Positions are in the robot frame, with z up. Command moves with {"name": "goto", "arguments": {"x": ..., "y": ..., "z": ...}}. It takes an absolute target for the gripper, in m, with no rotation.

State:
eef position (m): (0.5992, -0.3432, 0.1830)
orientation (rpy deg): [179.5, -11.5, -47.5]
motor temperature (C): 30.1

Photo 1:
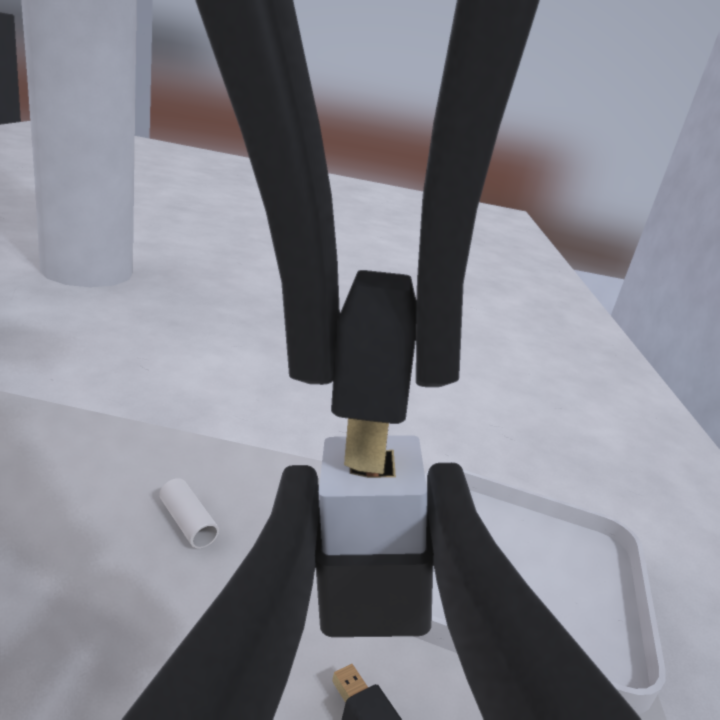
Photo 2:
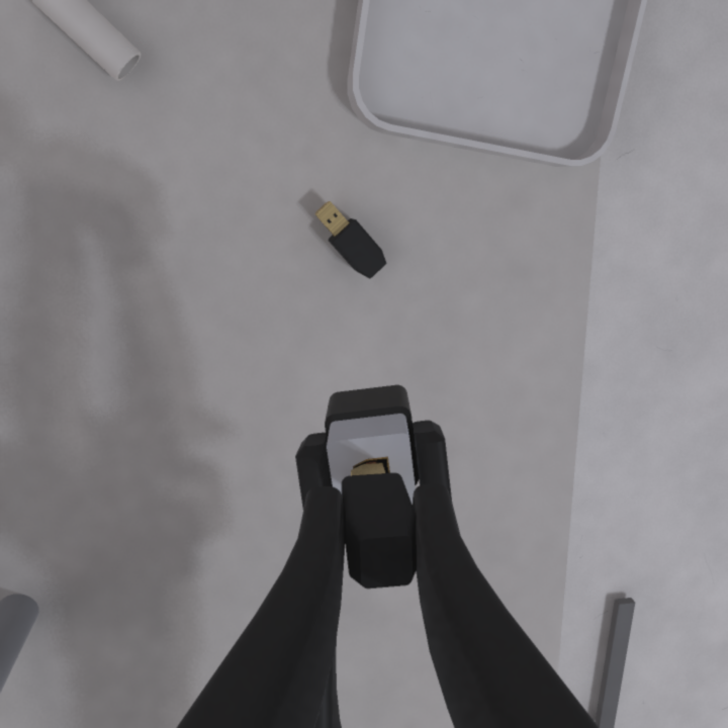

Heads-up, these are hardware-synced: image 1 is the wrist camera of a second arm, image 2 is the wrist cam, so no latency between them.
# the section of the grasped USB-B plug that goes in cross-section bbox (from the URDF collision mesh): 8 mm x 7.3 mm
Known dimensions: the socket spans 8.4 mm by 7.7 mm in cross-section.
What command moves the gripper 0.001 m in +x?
{"name": "goto", "arguments": {"x": 0.6002, "y": -0.3432, "z": 0.1830}}
